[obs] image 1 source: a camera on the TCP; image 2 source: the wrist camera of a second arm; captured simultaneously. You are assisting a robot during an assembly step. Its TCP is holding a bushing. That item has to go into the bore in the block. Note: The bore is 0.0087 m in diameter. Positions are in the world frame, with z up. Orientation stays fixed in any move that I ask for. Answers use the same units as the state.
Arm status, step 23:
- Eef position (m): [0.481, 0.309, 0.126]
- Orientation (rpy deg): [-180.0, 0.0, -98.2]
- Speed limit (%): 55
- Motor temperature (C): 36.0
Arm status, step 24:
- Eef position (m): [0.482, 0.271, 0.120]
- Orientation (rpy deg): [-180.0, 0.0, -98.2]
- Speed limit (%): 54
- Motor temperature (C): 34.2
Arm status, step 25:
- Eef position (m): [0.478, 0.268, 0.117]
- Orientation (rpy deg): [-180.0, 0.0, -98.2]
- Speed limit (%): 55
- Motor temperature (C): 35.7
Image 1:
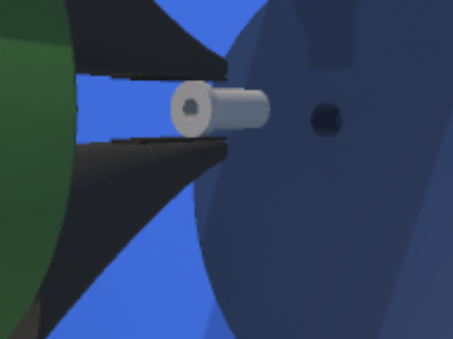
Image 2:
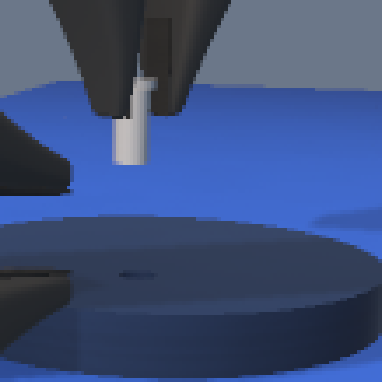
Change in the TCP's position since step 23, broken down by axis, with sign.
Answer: [-0.003, -0.041, -0.009]
